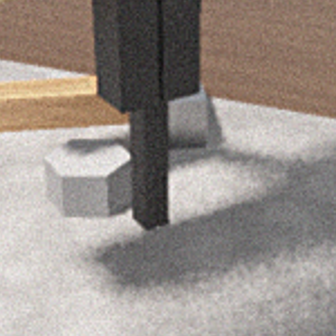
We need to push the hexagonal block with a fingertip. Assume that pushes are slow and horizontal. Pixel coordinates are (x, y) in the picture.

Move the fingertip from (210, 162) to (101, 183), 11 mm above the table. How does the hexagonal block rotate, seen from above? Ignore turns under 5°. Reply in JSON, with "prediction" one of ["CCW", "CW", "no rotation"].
{"prediction": "CW"}
